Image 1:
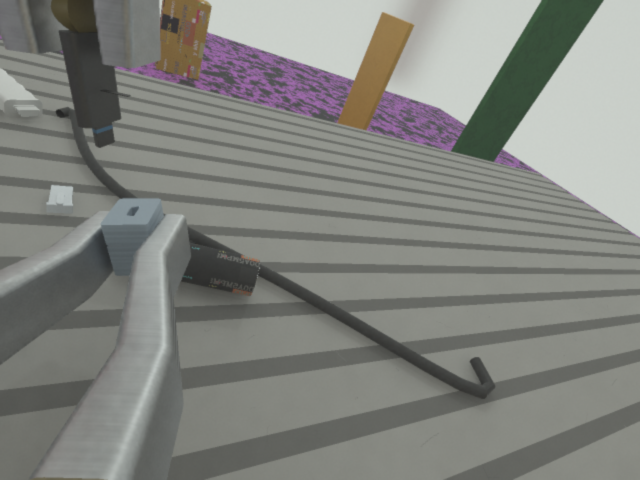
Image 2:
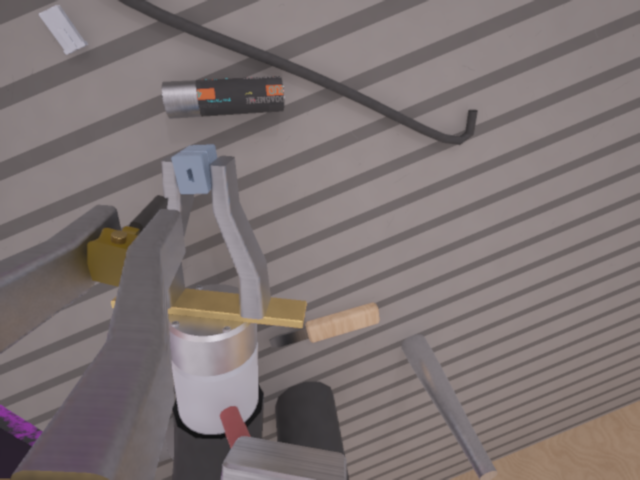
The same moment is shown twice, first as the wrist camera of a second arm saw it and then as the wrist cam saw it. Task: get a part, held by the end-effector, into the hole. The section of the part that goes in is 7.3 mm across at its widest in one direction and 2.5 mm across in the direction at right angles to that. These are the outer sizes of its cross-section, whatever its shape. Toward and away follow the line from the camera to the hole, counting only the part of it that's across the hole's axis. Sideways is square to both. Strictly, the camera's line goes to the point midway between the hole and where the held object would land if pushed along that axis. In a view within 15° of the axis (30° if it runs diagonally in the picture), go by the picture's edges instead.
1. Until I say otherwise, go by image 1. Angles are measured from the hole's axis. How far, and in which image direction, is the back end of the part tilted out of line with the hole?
3.9° to the right

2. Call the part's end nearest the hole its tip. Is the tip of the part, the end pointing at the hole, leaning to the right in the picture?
No

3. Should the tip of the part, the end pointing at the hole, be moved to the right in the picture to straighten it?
Yes

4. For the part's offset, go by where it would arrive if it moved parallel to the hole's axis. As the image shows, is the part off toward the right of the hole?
No

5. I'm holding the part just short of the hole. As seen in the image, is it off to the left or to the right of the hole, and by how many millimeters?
To the left, 3.8 mm

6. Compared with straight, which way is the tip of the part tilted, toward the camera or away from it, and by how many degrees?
Away from the camera, 2.8°

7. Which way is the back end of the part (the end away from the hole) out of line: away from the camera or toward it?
Toward it

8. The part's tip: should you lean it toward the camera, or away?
toward

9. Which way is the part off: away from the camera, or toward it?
toward

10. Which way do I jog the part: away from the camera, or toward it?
away

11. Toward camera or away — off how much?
3.1 mm toward the camera.

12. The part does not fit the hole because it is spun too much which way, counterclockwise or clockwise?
clockwise

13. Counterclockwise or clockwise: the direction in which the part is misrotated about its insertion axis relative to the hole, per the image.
clockwise

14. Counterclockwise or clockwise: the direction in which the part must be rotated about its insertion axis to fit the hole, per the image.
counterclockwise
